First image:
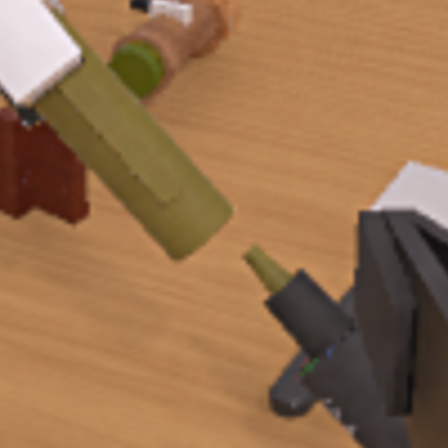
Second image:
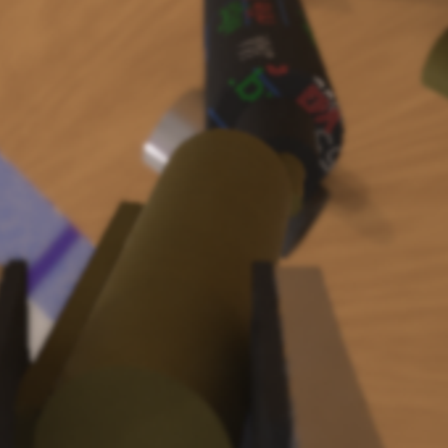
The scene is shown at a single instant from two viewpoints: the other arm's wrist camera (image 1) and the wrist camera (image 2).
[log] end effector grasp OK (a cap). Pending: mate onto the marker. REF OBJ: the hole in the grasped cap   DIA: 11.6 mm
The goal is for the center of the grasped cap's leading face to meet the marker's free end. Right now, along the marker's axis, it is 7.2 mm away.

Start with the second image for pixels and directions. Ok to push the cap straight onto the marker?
Not yet. Swing the cap's rear end 9° right, pivoting on its leading end. Move the cap 6.6 mm right and 5.6 mm away from the camera. Then push it straight on.
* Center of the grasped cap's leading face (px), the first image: (204, 235)
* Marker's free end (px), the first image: (248, 249)
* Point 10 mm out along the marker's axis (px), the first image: (210, 209)
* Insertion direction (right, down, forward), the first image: [0.68, 0.73, -0.02]
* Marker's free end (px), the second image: (287, 204)
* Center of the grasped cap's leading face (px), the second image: (226, 190)
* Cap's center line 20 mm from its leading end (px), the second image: (195, 278)
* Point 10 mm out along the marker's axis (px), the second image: (295, 243)
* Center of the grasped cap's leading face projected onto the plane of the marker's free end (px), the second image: (224, 164)
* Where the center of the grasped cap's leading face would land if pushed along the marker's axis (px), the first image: (232, 265)
